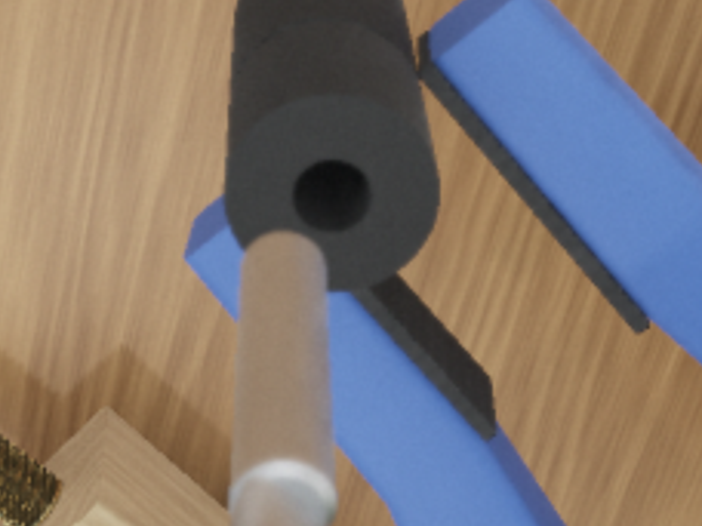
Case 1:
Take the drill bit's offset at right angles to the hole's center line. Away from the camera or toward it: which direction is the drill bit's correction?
Away from the camera.

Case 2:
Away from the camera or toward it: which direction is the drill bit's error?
Toward the camera.

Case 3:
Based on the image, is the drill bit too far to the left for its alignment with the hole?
Yes
